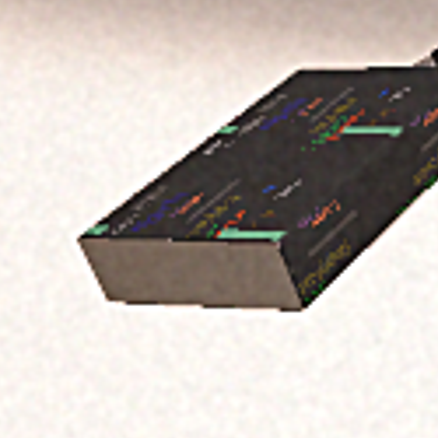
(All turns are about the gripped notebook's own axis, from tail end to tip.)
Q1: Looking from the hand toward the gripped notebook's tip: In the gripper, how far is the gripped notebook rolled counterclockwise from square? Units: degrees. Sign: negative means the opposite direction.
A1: +23
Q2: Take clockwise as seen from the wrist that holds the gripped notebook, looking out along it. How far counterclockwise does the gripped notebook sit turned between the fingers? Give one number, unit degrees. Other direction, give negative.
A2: +23
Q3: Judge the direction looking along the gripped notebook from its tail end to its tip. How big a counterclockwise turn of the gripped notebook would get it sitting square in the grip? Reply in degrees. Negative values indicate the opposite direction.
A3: -23
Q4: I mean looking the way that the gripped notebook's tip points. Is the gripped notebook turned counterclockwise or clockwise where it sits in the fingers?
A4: counterclockwise
